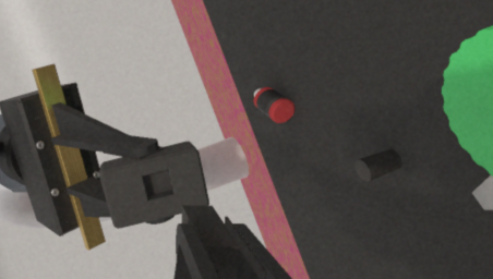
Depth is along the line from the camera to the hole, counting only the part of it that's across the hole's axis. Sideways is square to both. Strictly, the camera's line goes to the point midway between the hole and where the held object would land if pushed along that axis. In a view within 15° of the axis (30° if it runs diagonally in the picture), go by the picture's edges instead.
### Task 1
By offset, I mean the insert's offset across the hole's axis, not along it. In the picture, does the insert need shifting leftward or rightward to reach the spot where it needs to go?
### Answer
It needs shifting leftward.

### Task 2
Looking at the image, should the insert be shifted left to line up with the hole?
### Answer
Yes

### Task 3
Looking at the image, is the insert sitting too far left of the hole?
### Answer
No

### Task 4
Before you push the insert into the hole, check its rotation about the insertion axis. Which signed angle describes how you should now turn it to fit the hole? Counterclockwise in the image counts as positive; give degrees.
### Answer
+15°

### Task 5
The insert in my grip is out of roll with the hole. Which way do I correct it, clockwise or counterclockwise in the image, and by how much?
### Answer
Counterclockwise, by 15°.

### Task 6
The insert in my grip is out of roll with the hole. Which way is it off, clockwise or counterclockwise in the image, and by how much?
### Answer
Clockwise, by 15°.

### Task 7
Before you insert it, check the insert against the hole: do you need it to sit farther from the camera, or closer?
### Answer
Closer

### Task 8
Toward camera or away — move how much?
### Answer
6.2 mm toward the camera.
